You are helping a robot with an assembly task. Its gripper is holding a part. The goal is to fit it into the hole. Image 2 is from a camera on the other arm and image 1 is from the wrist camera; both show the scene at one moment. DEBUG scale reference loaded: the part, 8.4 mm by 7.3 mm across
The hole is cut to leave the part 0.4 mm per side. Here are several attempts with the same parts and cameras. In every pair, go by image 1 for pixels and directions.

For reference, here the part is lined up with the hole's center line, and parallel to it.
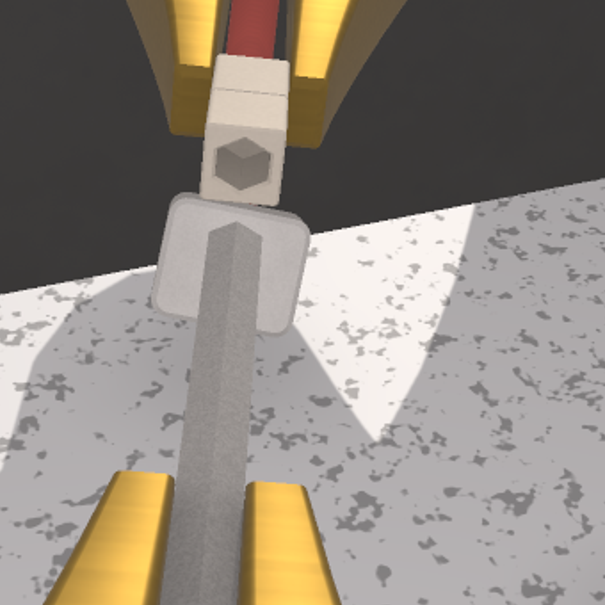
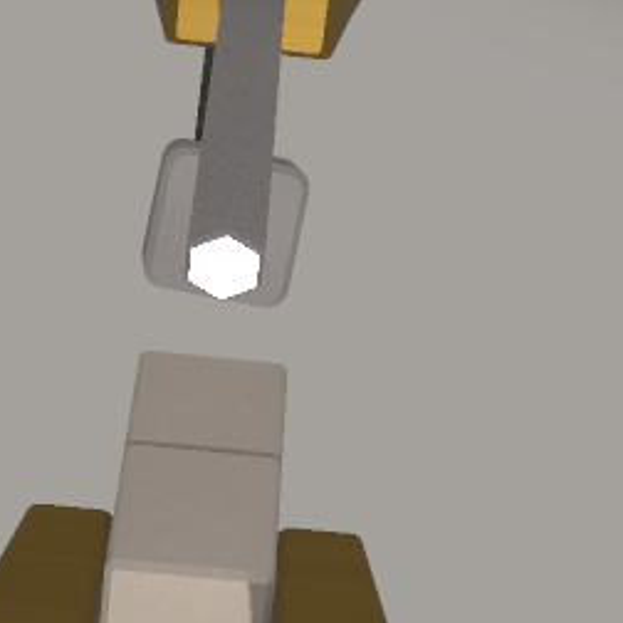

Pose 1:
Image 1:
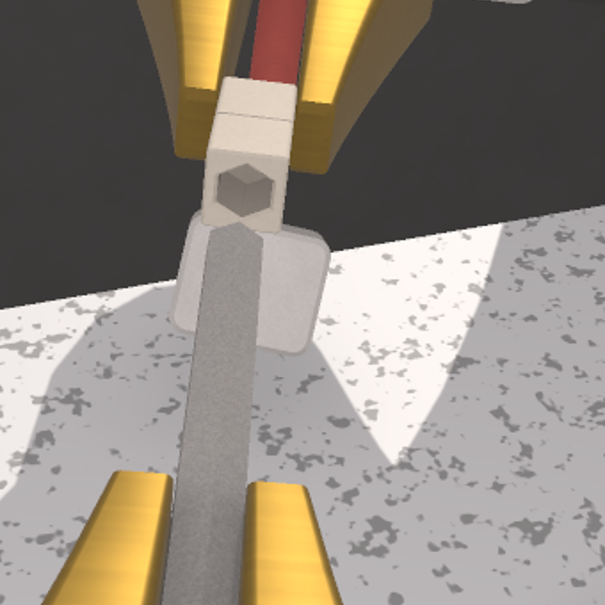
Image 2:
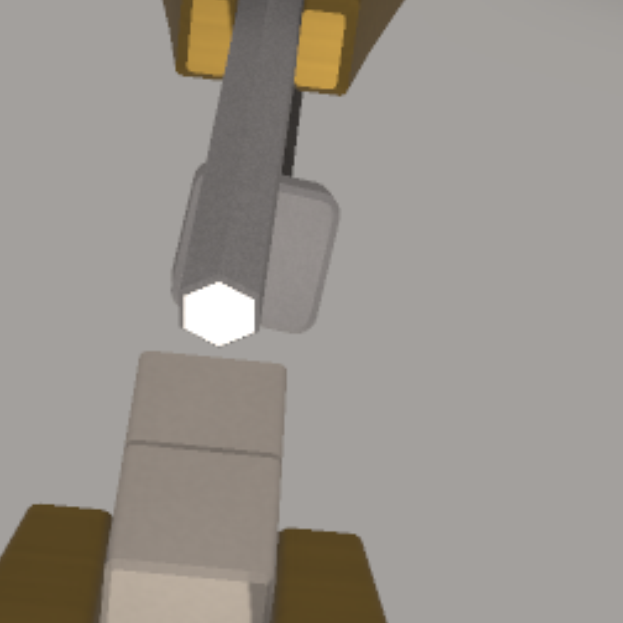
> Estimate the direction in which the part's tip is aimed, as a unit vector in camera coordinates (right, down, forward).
[-0.01, -0.48, 0.88]

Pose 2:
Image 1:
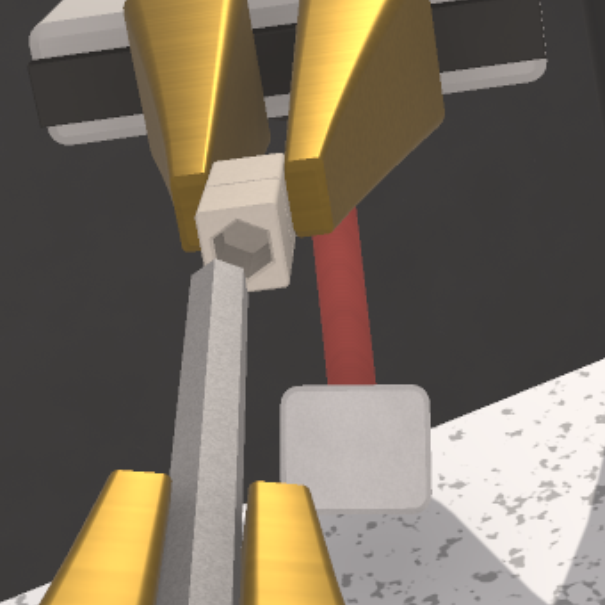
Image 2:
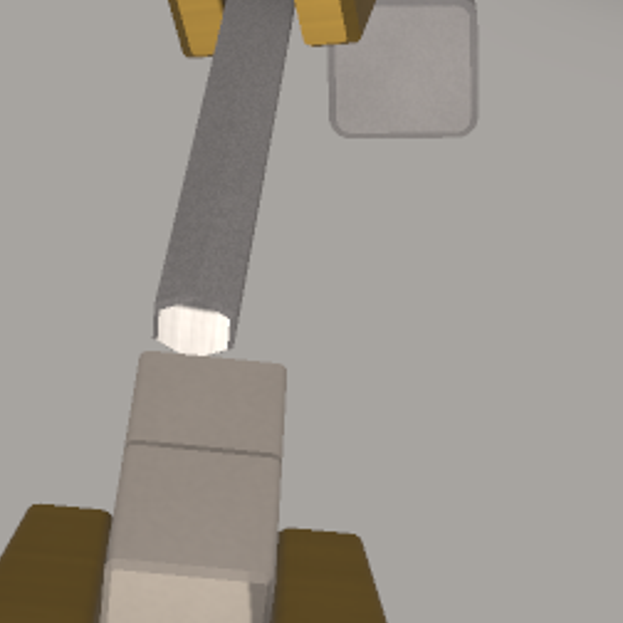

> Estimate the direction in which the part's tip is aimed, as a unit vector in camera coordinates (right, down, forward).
[-0.05, -0.37, 0.93]

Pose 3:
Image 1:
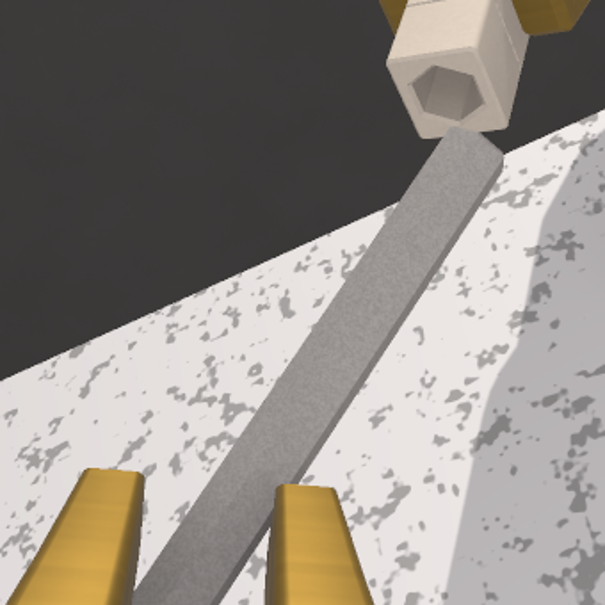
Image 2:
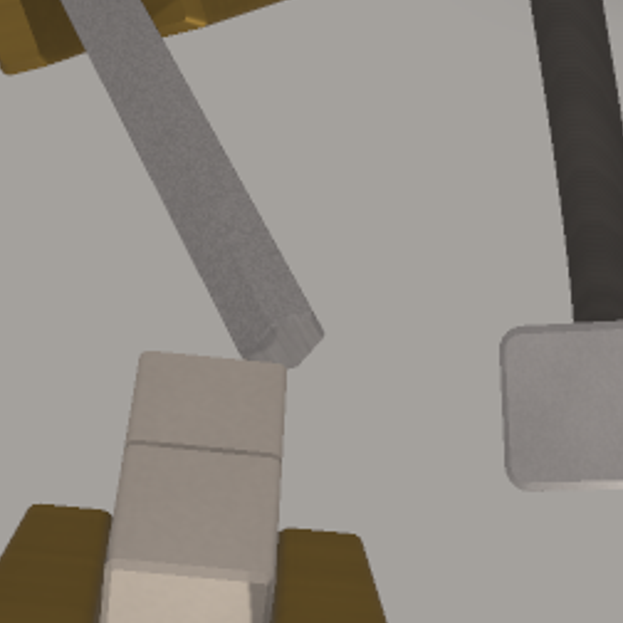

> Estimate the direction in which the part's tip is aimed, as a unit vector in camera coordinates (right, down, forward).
[0.55, -0.77, 0.34]
